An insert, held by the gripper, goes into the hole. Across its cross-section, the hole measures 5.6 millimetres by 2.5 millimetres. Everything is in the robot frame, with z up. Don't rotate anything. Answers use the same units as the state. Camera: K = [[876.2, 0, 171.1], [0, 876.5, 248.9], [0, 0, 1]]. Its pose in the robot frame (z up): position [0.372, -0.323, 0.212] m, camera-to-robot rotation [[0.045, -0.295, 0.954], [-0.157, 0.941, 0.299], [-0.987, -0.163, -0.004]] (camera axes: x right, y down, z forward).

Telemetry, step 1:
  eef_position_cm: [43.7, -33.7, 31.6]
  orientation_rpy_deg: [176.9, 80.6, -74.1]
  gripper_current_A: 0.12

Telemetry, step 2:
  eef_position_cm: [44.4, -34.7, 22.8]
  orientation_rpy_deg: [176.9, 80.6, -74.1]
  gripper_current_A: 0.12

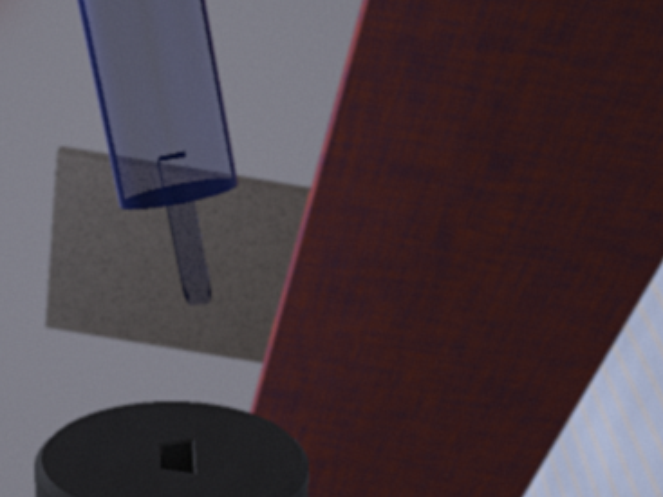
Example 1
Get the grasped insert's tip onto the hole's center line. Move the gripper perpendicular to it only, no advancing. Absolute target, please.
[43.6, -34.7, 23.0]
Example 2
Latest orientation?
[176.9, 80.6, -74.1]
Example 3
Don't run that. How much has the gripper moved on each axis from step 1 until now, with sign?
[0.7, -1.0, -8.8]
